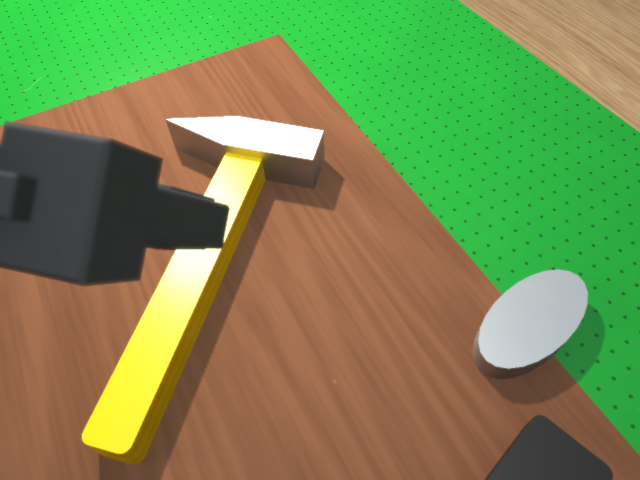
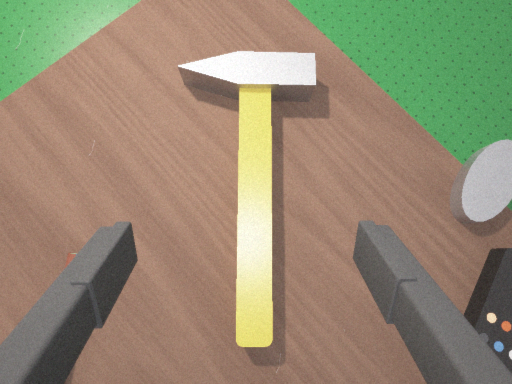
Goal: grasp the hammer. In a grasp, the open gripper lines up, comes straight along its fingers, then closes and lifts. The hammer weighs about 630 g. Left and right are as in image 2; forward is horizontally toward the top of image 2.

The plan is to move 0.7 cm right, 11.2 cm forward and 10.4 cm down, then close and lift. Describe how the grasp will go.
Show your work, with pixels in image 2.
Open fingertips: (197, 108) and (312, 109)
Their height above the table: 1.7 cm
Way in: clear.
The fingers overlap it by 1.1 cm from their tips.
Width at the pads: 2.5 cm
Once gripped, the pads press on it head-on.
Weight: about 630 g
Center of mass: (259, 90)
The pads can hold that.
Answer: It's held firmly, and lifts cleanly.
